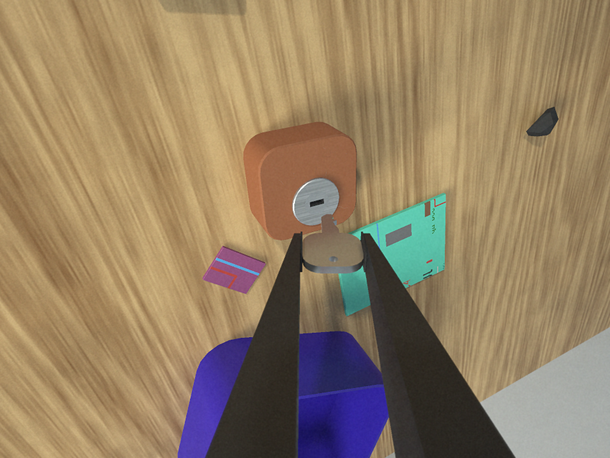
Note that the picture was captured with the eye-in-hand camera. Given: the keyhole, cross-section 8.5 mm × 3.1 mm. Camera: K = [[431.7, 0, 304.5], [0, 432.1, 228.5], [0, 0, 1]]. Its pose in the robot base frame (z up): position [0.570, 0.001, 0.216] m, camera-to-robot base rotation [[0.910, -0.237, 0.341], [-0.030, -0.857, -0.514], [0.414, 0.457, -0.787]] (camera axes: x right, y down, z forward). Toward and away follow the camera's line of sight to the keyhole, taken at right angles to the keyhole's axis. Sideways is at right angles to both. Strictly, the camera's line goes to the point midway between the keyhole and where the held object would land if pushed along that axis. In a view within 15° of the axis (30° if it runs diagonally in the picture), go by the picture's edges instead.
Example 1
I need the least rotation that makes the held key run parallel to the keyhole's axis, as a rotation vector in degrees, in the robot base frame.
[0, 25, 0]
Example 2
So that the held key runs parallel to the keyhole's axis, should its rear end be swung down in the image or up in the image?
Up
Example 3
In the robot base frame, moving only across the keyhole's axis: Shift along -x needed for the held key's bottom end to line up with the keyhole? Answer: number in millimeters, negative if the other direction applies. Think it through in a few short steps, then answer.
Move down in the image ≈ -0.8 mm, along [-0.77, -0.63, 0.00]
Move farther from the camera ≈ 2.4 mm, along [0.63, -0.77, 0.00]
x: -0.8 × -0.77 + 2.4 × 0.63 = 2.1 mm
Answer: -2.1
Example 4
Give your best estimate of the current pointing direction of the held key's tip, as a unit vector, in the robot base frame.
[0.41, 0.01, -0.91]
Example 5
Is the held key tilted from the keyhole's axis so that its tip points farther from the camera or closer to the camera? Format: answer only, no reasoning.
Farther
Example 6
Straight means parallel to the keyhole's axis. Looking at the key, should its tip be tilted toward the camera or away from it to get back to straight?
toward
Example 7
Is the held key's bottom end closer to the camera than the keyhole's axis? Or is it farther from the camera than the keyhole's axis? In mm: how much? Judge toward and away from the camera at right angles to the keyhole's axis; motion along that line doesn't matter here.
Closer, 2.4 mm
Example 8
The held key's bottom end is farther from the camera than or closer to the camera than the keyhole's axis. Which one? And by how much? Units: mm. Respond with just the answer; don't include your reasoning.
Closer, 2.4 mm
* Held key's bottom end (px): [328, 216]
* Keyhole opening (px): [316, 202]
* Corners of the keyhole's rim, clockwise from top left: [309, 202], [323, 198], [323, 203], [310, 207]
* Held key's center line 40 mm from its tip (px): [333, 262]
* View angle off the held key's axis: 30°
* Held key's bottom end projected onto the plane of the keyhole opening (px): [313, 201]
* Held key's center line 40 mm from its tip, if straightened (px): [370, 256]
